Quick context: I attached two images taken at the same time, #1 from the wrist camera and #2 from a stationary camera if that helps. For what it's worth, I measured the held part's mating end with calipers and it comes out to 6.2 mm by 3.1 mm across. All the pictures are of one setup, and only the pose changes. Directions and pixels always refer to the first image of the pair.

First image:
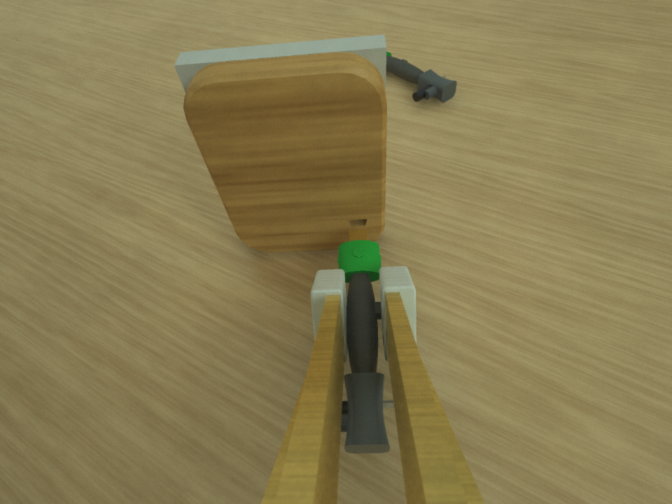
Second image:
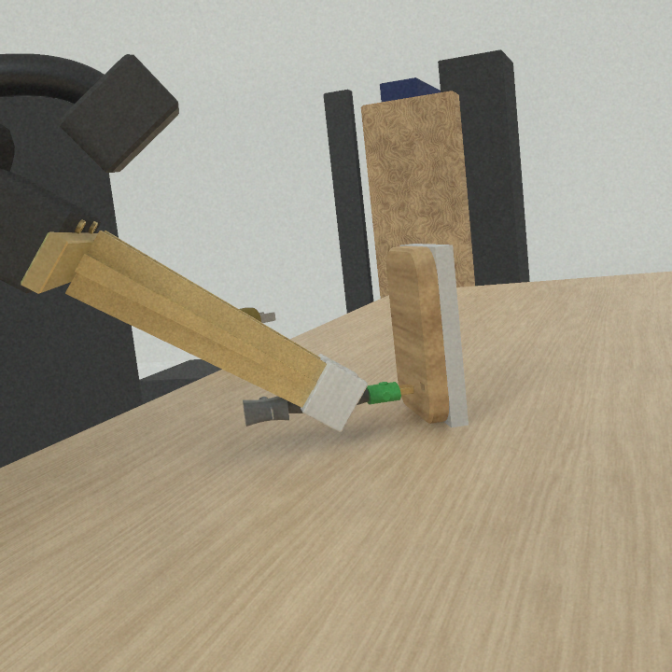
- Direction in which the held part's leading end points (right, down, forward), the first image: [0.00, -0.79, 0.61]

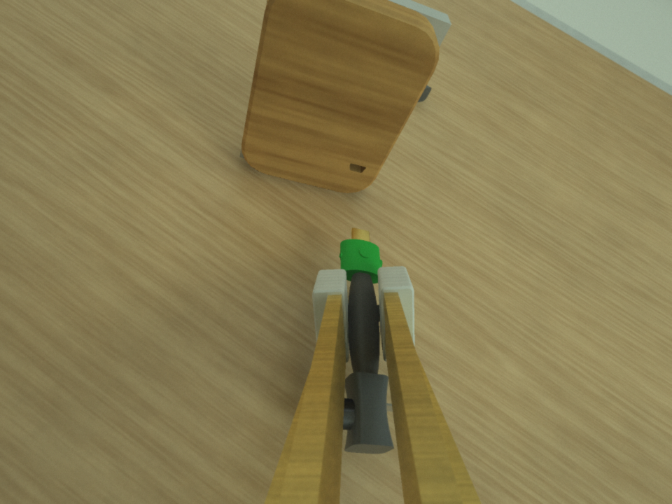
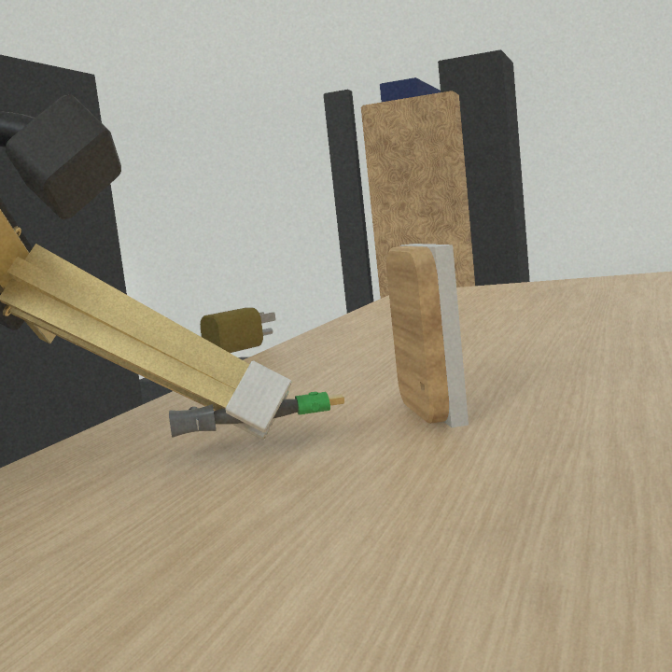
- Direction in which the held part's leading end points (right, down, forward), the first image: [0.00, -0.79, 0.61]

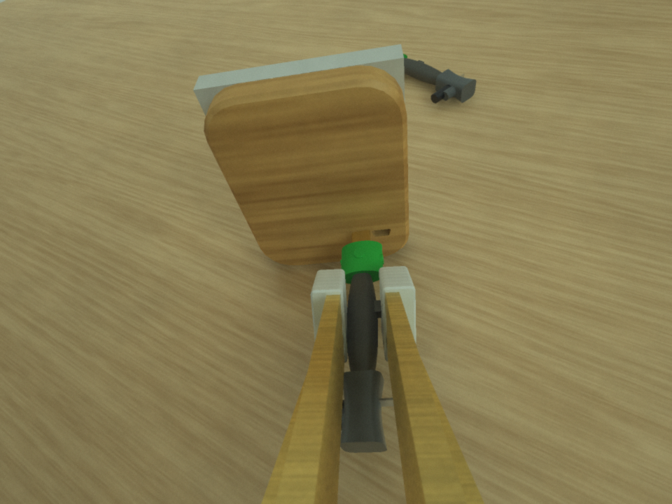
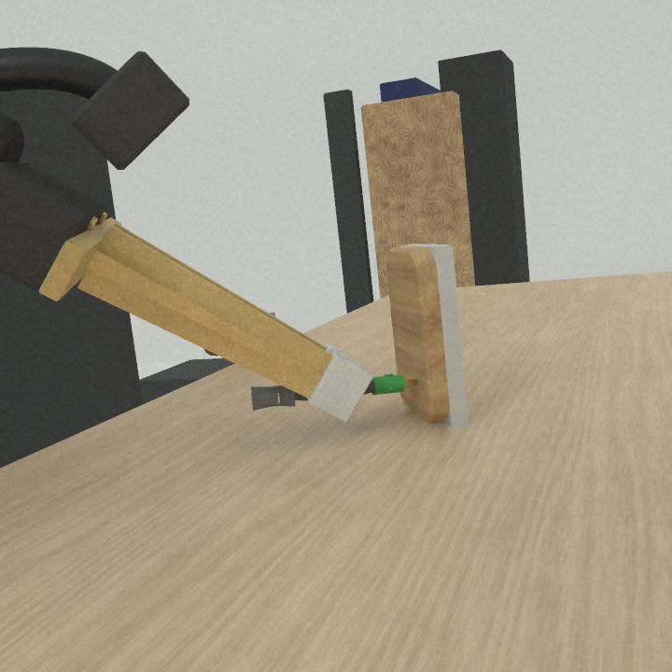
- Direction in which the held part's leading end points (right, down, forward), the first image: [0.04, -0.77, 0.64]
